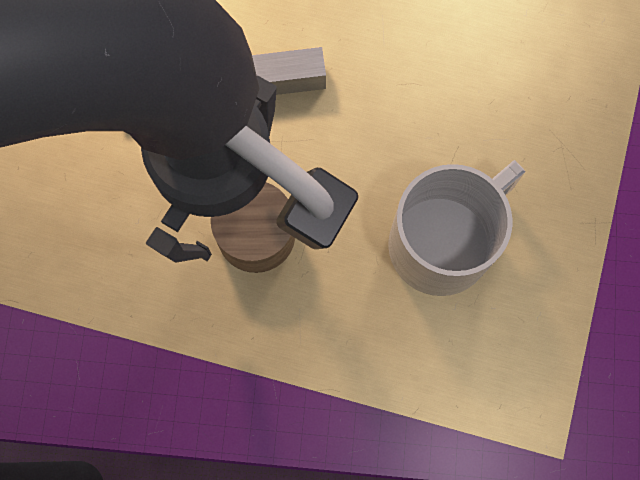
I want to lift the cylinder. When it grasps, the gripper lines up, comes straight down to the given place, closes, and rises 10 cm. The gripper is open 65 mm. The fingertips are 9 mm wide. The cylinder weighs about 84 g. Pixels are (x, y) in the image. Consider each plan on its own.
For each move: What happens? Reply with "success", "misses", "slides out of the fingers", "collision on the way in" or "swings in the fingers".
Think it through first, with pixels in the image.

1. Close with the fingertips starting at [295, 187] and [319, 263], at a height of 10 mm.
Way in: clear.
Between the pads: nothing. They close 4 mm to the side of it.
Answer: misses

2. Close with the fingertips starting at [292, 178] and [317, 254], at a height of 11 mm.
Way in: clear.
Between the pads: nothing. They close 5 mm to the side of it.
Answer: misses
